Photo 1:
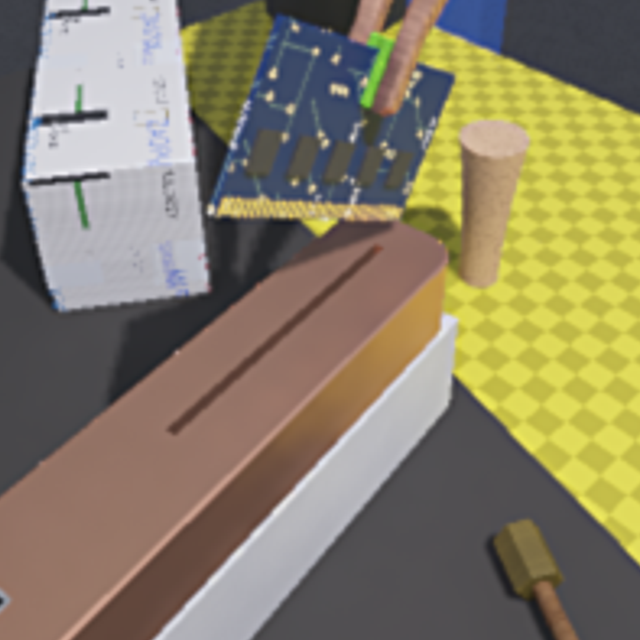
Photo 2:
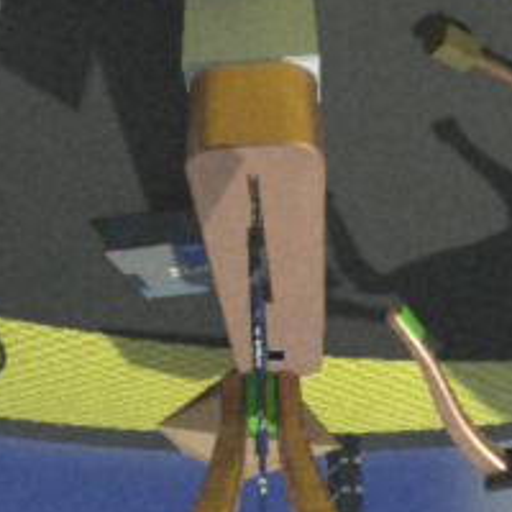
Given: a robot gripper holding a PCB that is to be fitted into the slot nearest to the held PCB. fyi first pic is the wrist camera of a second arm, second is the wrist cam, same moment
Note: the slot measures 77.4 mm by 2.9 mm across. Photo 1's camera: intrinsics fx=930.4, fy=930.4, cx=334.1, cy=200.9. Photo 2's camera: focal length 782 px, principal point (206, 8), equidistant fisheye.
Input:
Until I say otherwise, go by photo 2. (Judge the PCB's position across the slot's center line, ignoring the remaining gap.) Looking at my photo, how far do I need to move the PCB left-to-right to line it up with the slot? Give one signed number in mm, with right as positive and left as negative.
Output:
+1.3 mm
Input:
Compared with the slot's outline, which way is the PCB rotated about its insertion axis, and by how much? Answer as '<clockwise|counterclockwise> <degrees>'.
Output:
clockwise 2.6
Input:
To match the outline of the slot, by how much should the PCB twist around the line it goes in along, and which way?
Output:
Anticlockwise, 2.6°.
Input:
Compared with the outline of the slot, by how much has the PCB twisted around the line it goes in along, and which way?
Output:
Clockwise, 2.6°.
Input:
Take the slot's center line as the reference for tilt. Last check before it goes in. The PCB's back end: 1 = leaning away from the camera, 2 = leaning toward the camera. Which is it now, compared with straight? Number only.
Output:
2
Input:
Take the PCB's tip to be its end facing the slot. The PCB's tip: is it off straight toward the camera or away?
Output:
Away, by 32.1°.
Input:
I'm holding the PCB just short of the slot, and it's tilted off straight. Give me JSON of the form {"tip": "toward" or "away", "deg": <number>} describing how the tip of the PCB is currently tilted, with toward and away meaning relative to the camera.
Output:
{"tip": "away", "deg": 32.1}
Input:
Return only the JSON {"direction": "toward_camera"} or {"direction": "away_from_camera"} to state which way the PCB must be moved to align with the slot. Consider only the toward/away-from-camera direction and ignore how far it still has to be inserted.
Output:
{"direction": "away_from_camera"}
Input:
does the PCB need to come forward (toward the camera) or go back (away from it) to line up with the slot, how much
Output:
back, 13.1 mm
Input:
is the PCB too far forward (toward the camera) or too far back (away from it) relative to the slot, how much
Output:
too far forward, 13.1 mm
